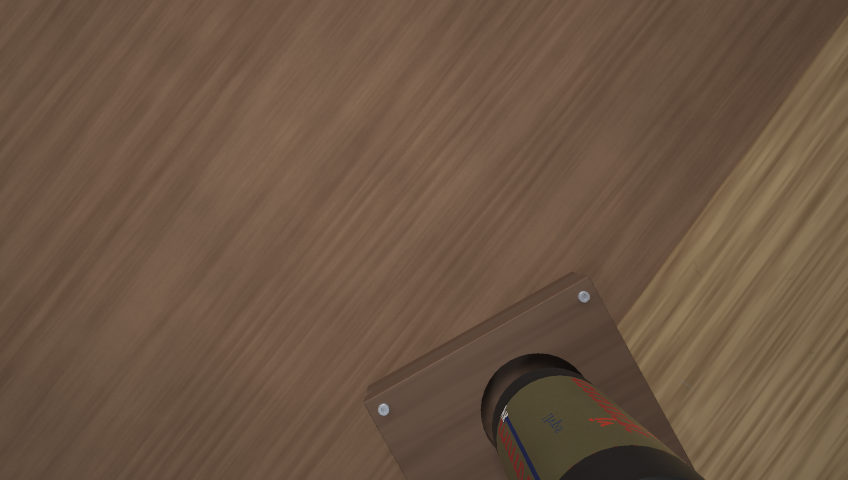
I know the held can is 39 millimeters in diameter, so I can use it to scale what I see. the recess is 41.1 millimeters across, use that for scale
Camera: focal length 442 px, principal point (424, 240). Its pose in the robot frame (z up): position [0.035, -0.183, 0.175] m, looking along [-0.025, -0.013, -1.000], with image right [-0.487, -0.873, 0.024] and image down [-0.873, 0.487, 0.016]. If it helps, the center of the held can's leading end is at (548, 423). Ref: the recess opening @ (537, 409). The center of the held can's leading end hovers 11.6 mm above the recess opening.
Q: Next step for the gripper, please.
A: It's lined up and straight, so guide it straight in.
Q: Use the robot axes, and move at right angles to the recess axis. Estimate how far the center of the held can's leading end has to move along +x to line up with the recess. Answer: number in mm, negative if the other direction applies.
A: 0
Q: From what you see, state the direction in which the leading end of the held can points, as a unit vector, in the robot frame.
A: [0.00, 0.00, -1.00]
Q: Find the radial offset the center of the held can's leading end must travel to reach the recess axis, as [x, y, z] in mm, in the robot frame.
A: [0.2, 0.5, 0.0]
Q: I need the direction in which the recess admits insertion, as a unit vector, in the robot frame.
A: [0.00, 0.00, -1.00]
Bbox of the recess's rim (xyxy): [481, 353, 593, 465]
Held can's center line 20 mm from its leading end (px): (570, 453)
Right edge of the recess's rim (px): (593, 409)
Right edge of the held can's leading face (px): (600, 423)
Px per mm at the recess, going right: 2.8
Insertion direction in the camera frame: [-0.02, -0.02, 1.00]
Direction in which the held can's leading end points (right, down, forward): [-0.02, -0.02, 1.00]
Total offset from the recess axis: 1 mm
